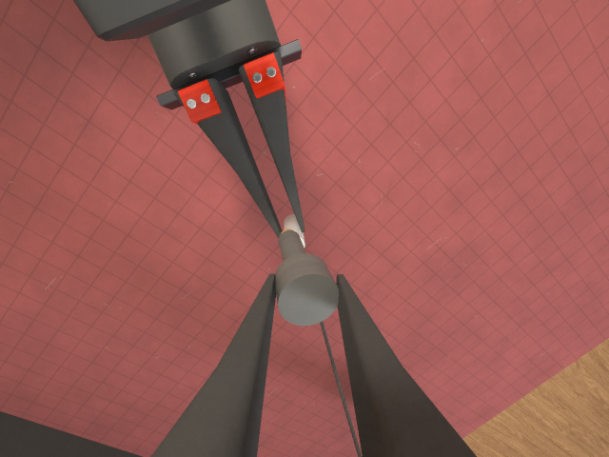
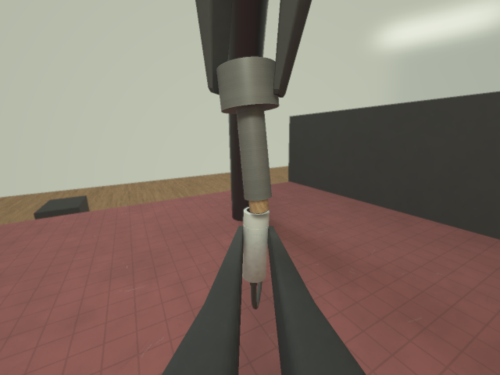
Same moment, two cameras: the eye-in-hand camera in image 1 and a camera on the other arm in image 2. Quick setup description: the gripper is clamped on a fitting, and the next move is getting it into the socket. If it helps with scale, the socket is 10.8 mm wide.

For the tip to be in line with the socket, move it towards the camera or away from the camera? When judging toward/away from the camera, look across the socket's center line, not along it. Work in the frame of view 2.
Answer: Away
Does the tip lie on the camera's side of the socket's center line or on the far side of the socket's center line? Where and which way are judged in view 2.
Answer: Camera's side
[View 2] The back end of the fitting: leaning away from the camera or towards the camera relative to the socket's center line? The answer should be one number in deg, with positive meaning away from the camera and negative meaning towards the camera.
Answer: +2.4
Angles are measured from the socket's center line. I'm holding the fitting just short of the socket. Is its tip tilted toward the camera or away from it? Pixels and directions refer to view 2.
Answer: Toward the camera.
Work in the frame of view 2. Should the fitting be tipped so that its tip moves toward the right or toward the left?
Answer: Its tip should move toward the left.
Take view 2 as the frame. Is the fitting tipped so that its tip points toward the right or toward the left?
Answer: Its tip points toward the right.
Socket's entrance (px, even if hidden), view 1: (294, 245)
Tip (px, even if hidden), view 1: (287, 235)
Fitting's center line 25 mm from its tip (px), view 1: (294, 254)
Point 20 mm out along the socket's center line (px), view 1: (295, 261)
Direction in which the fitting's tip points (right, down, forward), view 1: [-0.19, -0.39, 0.90]
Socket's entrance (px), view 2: (256, 210)
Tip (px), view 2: (259, 210)
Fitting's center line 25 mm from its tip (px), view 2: (254, 159)
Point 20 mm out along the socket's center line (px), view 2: (258, 173)
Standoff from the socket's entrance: 3.5 mm
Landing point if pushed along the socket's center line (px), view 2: (259, 217)
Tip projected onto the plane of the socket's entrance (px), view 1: (287, 233)
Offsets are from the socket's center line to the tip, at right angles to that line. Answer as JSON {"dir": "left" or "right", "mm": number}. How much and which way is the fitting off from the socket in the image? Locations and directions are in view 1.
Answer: {"dir": "left", "mm": 4.0}
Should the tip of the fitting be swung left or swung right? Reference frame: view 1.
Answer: It should be swung right.
